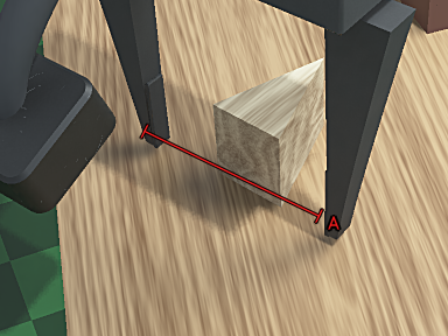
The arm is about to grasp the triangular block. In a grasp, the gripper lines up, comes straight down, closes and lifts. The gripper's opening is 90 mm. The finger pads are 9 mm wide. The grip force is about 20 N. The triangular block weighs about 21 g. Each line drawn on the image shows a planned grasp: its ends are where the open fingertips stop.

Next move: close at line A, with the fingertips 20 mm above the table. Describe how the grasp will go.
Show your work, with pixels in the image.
Open fingertips: [144, 131] and [319, 216]
Way in: clear.
Between the pads: nothing. They close 7 mm to the side of it.
Answer: The fingers miss it, and close on air.
